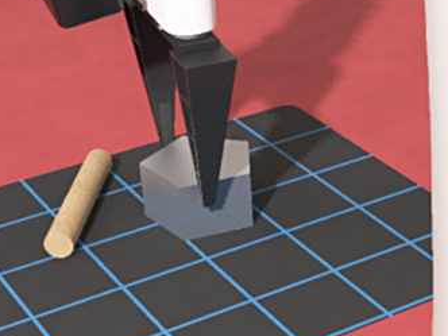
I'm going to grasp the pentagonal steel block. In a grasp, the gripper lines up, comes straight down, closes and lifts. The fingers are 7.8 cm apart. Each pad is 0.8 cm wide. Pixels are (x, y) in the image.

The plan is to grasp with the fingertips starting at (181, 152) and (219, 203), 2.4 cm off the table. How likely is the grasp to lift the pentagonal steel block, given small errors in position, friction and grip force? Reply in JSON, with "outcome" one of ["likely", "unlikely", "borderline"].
{"outcome": "likely"}
